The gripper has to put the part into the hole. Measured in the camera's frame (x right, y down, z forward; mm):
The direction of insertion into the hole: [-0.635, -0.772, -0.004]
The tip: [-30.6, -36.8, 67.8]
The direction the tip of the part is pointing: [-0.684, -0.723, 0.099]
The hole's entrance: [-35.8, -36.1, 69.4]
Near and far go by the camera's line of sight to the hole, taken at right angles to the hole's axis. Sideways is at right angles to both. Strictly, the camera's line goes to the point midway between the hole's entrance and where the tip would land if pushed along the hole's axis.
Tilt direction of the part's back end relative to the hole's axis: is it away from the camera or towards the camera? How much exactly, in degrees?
towards, 6.1°

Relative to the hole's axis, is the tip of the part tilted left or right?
left

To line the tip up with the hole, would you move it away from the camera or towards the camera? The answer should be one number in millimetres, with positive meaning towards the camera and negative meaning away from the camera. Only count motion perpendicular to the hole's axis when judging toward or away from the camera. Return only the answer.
-1.7

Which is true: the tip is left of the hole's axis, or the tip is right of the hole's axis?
right
